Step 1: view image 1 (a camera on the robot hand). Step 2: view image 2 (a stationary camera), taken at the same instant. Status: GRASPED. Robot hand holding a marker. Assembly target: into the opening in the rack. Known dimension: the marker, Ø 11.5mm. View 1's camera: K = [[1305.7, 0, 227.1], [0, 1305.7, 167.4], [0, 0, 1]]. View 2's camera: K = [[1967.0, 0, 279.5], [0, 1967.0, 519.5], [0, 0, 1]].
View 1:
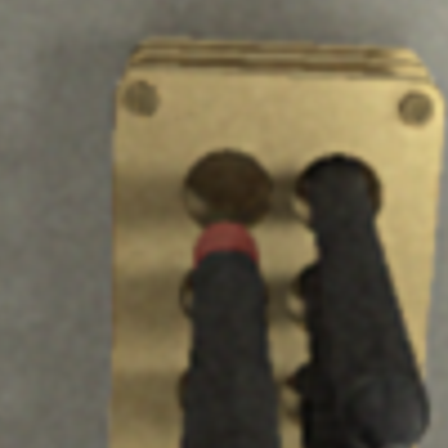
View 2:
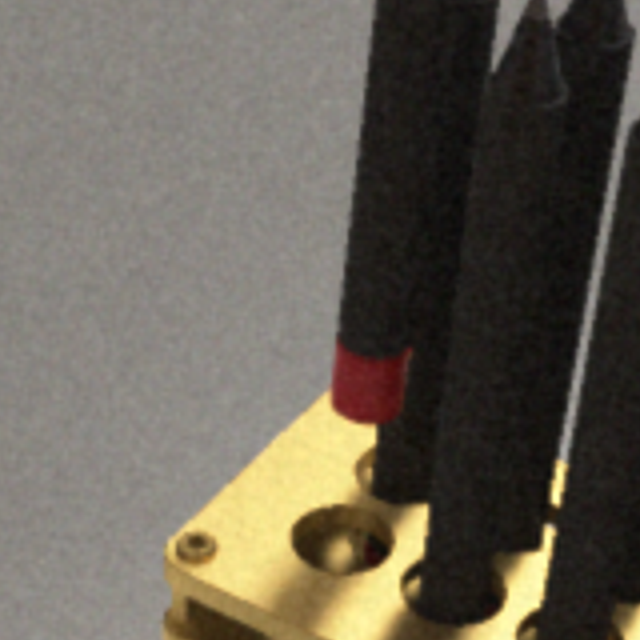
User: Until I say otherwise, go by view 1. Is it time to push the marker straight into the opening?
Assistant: Yes. It's lined up and straight, so push it straight in.
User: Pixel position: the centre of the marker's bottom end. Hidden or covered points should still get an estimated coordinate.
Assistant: [225, 252]
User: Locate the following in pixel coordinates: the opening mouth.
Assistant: [227, 193]
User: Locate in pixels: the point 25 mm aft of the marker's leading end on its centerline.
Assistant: [228, 309]
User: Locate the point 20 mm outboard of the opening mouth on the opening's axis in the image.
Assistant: [226, 226]
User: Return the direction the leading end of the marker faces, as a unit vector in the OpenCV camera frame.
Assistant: [-0.02, -0.29, 0.96]
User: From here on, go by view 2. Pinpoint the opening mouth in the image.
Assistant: [342, 539]
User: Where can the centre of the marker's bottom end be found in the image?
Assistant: [364, 407]
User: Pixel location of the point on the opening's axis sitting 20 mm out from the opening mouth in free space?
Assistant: [351, 445]
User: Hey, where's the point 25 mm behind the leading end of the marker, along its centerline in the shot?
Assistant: [382, 272]
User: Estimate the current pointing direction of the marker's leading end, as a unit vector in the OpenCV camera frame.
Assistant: [-0.08, 0.77, 0.64]
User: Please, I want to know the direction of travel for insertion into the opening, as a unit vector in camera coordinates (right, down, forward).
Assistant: [-0.05, 0.75, 0.65]
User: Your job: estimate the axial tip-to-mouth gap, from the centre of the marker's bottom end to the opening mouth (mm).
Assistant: 28.5 mm
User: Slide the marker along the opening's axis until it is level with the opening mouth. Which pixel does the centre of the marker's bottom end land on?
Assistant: [351, 542]
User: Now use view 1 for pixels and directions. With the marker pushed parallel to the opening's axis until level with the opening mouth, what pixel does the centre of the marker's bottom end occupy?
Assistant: [228, 201]
